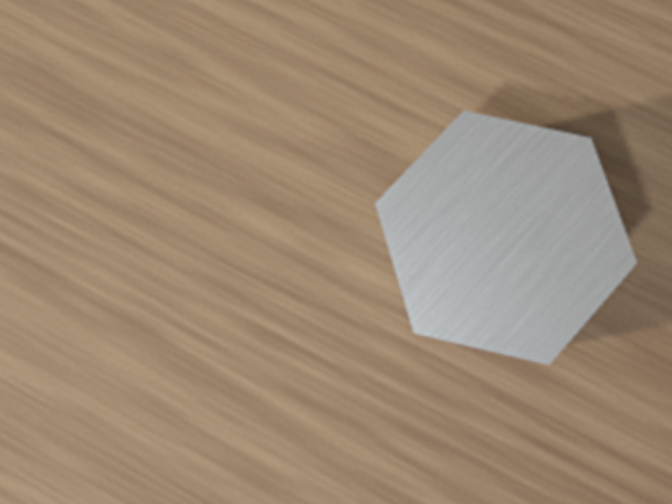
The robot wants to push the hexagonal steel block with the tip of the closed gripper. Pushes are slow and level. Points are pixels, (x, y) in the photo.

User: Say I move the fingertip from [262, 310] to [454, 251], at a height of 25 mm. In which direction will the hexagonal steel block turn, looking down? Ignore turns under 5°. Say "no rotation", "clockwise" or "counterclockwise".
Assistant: no rotation
